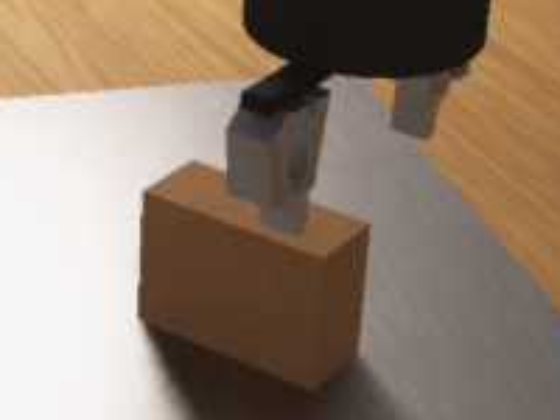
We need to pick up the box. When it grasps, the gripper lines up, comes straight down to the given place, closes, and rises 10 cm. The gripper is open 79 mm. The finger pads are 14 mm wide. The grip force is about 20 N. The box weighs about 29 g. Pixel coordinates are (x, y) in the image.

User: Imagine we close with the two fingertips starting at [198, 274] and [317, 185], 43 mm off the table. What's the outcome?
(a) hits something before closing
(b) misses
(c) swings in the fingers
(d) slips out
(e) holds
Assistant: e
